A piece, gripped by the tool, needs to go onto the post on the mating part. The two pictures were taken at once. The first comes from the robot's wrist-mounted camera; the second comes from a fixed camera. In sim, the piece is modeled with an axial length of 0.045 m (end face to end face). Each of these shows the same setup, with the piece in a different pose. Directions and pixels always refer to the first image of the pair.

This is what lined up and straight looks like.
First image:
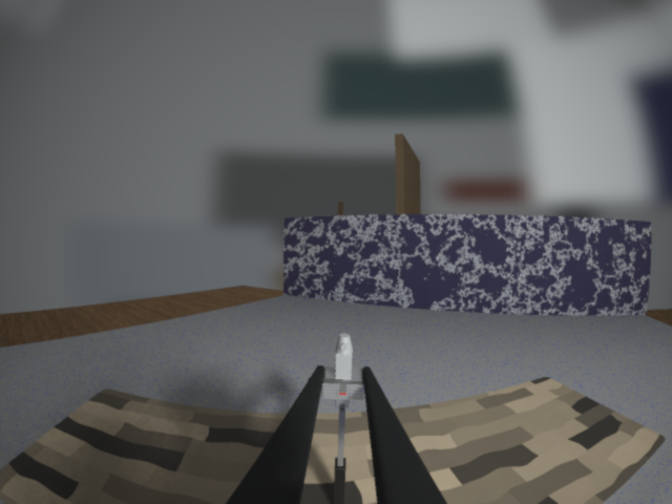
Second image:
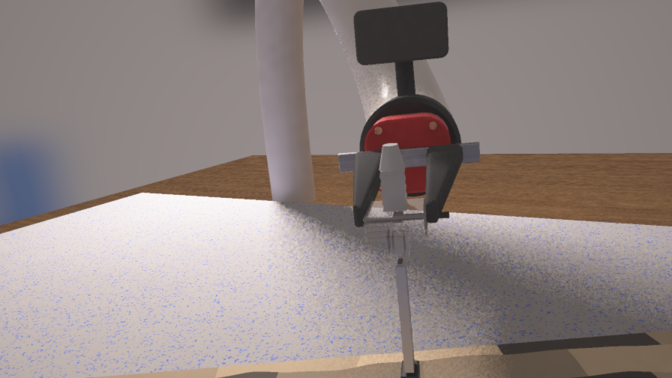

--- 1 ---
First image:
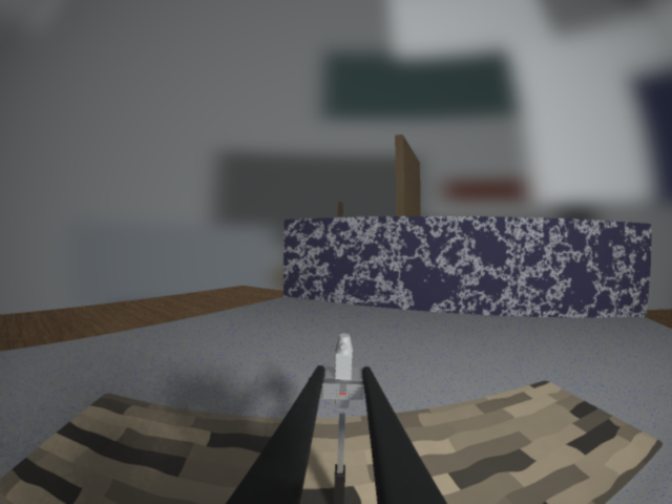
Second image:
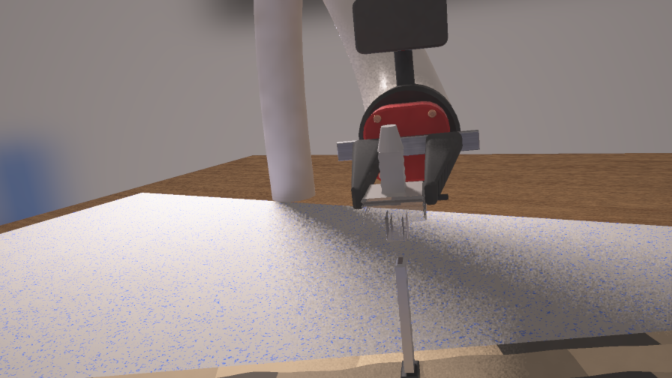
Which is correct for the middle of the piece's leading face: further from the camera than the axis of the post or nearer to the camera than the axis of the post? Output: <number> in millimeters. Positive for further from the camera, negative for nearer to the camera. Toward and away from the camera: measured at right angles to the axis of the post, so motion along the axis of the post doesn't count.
0.0

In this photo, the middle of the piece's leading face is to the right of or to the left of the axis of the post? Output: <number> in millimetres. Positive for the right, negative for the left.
0.0

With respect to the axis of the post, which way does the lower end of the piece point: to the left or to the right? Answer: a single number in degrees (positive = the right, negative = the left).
0

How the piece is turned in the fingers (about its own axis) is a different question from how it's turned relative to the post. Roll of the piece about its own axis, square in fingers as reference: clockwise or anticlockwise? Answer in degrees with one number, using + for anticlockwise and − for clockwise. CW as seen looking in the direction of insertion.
0

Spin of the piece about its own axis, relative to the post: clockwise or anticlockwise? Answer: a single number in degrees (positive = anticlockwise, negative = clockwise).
0

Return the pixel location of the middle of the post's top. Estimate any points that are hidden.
(342, 416)

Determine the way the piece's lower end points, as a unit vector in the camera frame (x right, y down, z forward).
[-0.02, 1.00, 0.02]

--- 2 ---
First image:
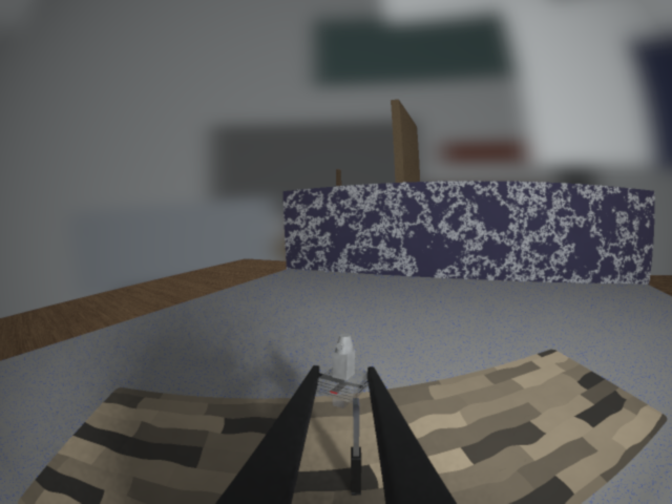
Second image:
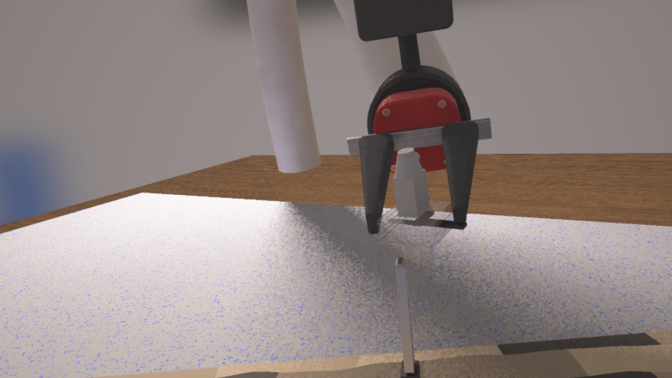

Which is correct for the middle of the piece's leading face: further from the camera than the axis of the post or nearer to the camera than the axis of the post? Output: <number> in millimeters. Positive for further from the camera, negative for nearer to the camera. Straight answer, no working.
-2.5

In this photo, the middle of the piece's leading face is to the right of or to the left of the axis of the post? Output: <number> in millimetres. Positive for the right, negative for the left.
-8.3

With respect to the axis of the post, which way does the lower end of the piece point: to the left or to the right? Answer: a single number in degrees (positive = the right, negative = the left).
-3

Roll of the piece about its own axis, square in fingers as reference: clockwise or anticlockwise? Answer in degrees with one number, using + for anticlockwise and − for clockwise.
-26

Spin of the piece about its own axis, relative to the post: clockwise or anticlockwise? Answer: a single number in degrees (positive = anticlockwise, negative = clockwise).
-26

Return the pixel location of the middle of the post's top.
(356, 401)

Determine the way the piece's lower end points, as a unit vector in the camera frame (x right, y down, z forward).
[-0.02, 1.00, 0.02]

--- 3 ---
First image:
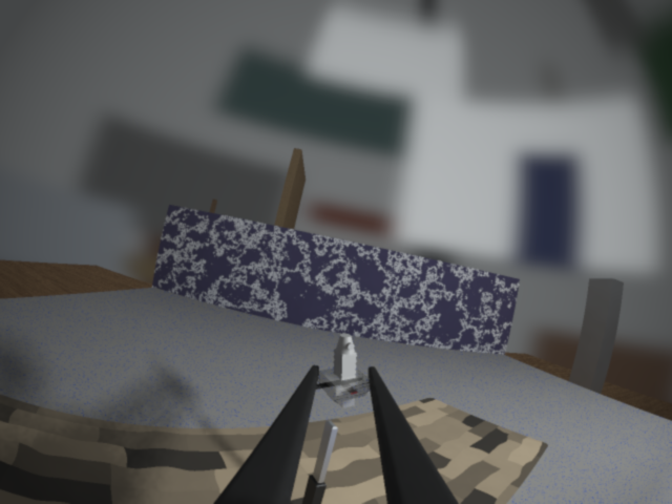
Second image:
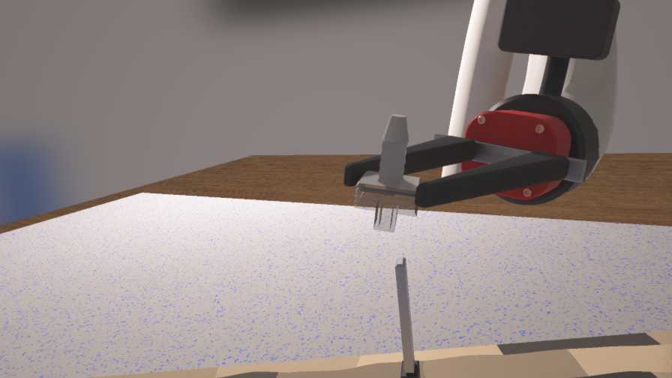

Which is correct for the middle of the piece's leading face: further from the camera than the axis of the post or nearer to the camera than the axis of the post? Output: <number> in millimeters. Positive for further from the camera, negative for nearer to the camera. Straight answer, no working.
3.3

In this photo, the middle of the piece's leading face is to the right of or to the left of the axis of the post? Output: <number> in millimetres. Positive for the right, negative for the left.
3.7

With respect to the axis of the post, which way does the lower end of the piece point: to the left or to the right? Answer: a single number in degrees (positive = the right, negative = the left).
10

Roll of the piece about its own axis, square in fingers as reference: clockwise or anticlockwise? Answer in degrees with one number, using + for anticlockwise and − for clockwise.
28

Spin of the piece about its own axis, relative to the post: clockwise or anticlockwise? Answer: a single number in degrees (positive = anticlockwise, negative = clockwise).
-1

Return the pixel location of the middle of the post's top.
(332, 423)

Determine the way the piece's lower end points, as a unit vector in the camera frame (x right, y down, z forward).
[-0.02, 1.00, 0.02]

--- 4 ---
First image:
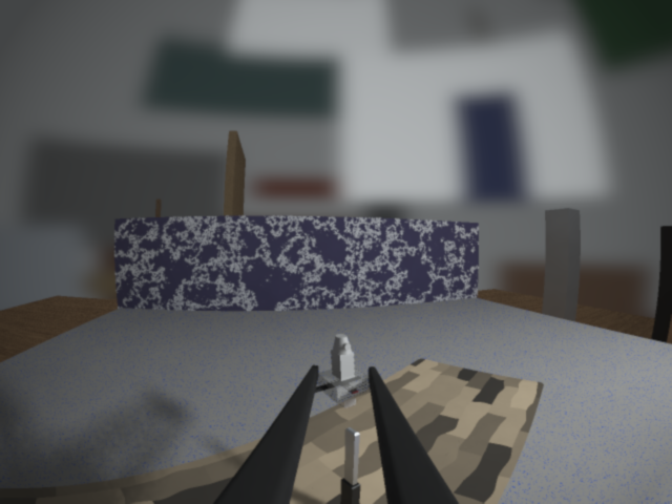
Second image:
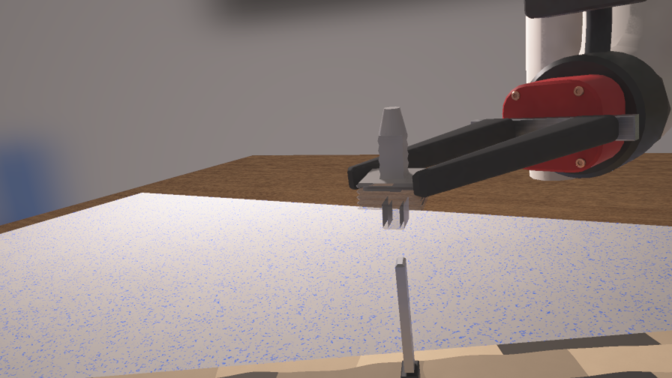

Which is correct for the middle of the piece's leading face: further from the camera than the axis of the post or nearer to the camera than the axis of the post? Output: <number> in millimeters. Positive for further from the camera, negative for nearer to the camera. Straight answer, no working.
5.8

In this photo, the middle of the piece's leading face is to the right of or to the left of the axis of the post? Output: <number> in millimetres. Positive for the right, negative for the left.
-5.2

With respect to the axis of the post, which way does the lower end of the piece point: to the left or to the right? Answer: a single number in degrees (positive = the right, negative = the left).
3

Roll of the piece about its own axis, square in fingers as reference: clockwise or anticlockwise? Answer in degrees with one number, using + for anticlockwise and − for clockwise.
32

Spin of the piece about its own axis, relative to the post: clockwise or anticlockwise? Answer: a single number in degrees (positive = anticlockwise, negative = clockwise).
-6

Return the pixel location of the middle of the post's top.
(352, 430)

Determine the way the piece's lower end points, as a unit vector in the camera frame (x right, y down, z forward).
[0.05, 1.00, 0.03]
